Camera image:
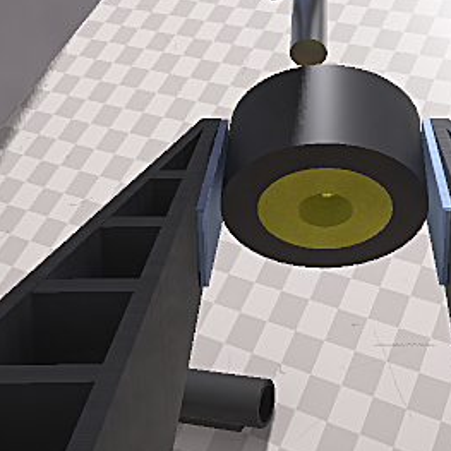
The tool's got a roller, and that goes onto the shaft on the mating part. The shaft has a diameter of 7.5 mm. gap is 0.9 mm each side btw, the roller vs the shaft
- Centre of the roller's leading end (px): [325, 128]
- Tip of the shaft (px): [308, 53]
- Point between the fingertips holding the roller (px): [325, 151]
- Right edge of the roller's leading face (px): [419, 128]
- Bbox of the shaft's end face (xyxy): [289, 38, 327, 67]
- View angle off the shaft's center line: 40.4°
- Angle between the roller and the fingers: 22.5°
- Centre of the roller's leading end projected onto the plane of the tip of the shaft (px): [326, 58]
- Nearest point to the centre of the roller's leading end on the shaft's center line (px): [306, 123]
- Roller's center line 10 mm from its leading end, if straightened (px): [325, 170]
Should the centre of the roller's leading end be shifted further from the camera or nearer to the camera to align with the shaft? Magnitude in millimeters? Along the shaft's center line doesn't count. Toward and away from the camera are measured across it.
1.1 mm nearer
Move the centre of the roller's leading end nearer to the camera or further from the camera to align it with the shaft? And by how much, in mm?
1.1 mm nearer
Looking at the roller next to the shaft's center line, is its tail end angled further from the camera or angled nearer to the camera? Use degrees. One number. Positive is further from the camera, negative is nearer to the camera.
4.1
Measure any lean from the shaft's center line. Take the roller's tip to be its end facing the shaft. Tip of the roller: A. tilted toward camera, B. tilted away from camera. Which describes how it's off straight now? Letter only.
A
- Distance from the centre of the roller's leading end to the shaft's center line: 3.7 mm
